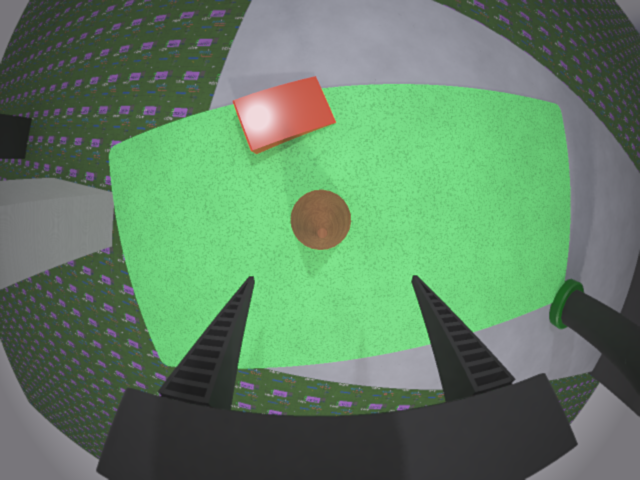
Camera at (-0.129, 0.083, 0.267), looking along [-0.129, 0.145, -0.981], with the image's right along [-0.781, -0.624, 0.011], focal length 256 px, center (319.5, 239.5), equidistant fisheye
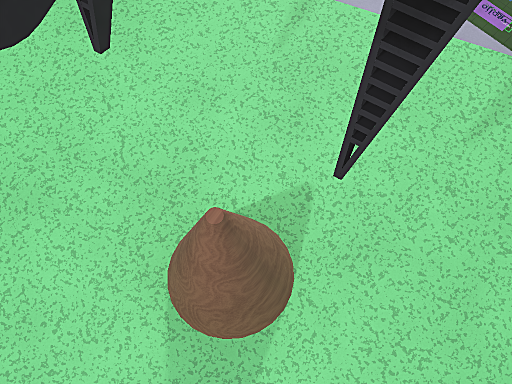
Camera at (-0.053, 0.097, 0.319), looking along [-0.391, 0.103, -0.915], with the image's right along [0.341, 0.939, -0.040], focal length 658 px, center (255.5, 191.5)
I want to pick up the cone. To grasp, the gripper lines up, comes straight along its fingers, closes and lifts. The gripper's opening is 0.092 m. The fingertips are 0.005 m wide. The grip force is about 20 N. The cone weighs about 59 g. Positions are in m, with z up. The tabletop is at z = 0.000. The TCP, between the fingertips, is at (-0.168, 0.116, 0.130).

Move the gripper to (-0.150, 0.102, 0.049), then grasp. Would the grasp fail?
No
